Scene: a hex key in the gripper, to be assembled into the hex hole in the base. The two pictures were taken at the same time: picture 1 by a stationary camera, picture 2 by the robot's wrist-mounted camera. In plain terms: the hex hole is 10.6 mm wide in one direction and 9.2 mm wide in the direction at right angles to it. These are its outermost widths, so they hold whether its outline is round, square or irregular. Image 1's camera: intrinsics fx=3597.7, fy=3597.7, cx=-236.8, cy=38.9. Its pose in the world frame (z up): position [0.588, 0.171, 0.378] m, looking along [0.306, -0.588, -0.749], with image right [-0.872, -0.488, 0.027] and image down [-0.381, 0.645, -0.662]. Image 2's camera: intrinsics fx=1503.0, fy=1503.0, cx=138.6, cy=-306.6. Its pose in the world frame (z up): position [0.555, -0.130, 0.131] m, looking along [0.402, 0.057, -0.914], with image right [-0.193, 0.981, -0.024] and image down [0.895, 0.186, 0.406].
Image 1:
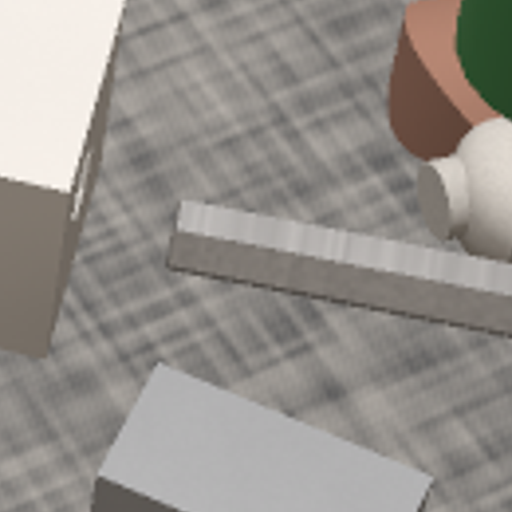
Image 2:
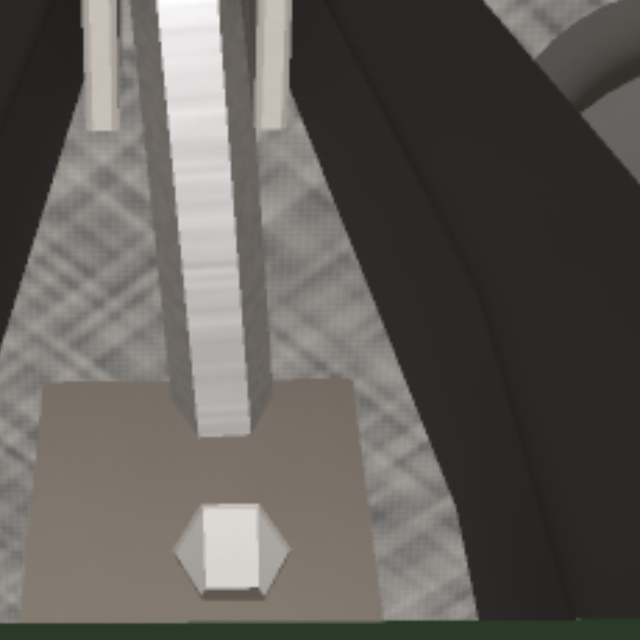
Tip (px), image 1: x=171, y=233
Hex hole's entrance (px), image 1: x=82, y=181
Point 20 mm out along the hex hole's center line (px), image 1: x=241, y=218
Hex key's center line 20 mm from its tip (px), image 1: x=330, y=265
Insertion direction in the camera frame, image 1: [-0.96, -0.22, 0.16]
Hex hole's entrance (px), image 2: x=231, y=551
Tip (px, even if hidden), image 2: x=222, y=402
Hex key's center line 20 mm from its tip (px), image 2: x=209, y=242
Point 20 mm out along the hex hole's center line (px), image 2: x=227, y=397
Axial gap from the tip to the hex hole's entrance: 12 mm
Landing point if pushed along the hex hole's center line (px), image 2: x=225, y=489
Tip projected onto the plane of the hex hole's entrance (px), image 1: x=78, y=212

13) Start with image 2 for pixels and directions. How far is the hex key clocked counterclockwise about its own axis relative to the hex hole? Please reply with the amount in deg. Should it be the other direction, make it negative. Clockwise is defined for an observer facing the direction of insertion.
1

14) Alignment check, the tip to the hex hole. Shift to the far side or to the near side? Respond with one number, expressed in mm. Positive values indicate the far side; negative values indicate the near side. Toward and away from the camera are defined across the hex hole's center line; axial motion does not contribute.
-7

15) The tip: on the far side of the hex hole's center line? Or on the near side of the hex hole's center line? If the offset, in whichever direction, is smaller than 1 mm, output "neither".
Far side

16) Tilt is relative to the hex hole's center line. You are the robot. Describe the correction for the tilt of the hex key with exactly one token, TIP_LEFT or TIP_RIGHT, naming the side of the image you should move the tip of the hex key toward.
TIP_LEFT

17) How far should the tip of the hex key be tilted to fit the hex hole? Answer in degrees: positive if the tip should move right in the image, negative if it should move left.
-2°

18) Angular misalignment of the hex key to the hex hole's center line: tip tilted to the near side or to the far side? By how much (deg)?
0 degrees

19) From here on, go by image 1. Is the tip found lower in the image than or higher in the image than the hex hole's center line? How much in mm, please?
4 mm lower

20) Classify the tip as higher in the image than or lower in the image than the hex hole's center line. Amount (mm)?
4 mm lower

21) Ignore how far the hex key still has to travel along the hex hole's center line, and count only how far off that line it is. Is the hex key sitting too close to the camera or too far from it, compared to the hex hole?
Too far

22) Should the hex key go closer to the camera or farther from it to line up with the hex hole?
Closer
